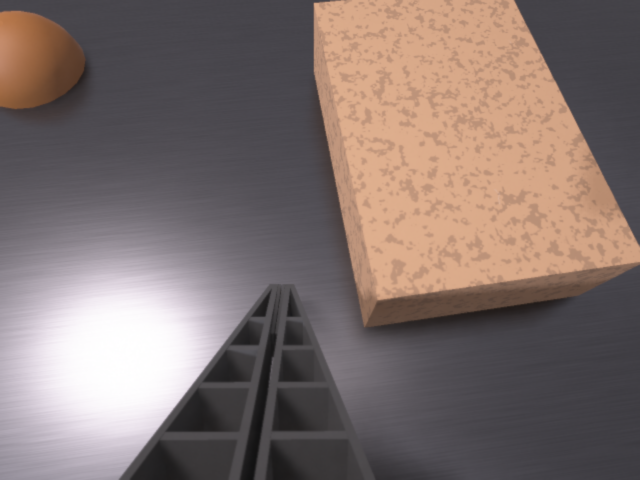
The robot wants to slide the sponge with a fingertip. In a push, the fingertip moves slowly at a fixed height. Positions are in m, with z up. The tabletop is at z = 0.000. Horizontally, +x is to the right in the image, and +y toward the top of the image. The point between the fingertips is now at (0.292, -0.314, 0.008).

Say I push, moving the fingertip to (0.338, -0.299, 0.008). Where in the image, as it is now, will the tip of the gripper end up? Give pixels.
(426, 251)

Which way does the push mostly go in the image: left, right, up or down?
right

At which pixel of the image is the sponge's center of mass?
(440, 143)

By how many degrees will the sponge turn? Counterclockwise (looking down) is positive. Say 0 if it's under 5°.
19

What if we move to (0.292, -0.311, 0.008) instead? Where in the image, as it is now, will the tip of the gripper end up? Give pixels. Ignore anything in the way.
(282, 287)

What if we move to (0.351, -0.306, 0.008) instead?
(469, 270)

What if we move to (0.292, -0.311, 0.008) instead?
(282, 287)
